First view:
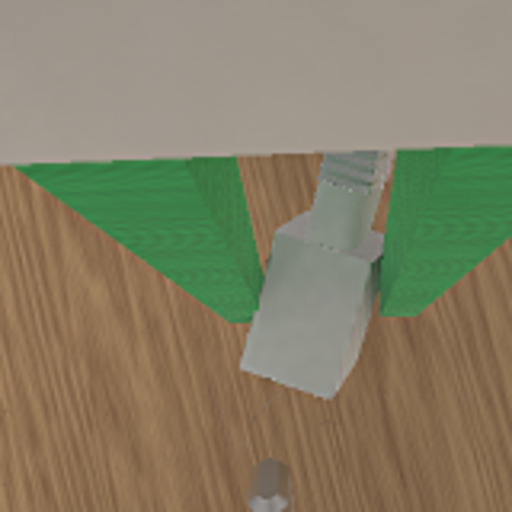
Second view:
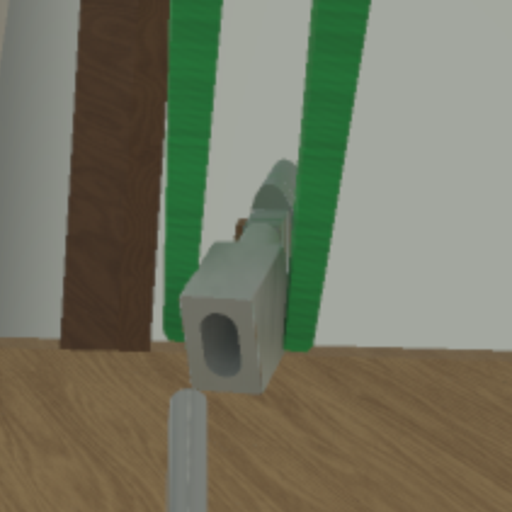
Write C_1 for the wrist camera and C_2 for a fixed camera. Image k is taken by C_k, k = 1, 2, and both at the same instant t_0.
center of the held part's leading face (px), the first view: (300, 364)
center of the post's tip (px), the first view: (268, 478)
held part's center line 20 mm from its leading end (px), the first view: (330, 261)
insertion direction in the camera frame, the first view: [0.07, 0.82, 0.57]
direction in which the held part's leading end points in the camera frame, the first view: [-0.26, 0.90, 0.34]
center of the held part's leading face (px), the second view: (221, 345)
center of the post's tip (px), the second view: (187, 405)
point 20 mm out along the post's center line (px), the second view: (187, 335)
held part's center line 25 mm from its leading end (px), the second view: (253, 289)
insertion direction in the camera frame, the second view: [0.00, 0.75, -0.66]
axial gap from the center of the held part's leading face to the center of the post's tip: 22.1 mm
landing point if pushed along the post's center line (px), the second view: (221, 423)
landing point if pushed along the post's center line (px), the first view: (309, 458)
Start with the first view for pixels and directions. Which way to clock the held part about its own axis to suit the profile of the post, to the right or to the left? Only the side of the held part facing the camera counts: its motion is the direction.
right
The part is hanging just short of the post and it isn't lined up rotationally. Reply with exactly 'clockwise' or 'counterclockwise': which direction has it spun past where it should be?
clockwise
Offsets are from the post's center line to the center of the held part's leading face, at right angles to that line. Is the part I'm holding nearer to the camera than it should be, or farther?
It's farther than it should be.
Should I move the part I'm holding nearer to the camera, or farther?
I should move it nearer.
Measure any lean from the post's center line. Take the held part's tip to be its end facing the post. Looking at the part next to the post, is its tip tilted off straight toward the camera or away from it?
Its tip is tilted off toward the camera.
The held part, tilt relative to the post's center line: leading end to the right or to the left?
left
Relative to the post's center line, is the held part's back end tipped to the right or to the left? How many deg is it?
right, 20°
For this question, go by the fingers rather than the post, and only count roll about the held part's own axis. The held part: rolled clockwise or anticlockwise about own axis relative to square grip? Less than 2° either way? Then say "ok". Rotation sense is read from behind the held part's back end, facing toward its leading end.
clockwise
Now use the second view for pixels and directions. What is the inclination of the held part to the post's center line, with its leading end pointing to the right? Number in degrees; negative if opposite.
-18
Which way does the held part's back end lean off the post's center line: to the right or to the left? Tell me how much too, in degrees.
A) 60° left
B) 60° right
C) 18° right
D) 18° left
C
